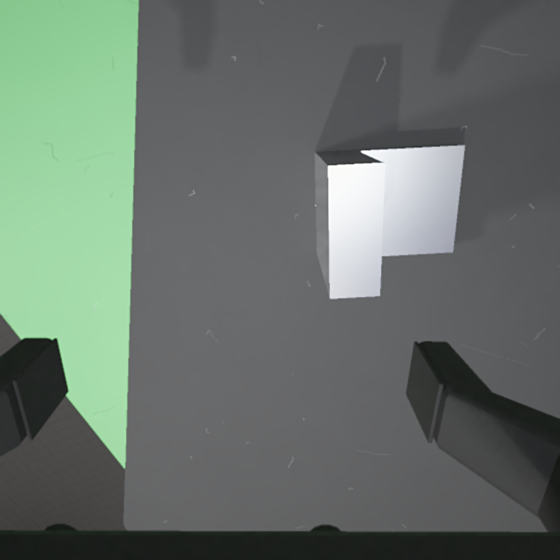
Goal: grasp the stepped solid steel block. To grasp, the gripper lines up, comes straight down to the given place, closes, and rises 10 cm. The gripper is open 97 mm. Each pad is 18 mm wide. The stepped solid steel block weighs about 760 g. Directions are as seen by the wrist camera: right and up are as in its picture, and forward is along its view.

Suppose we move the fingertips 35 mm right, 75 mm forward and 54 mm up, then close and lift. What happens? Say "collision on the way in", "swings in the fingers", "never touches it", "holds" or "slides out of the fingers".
holds
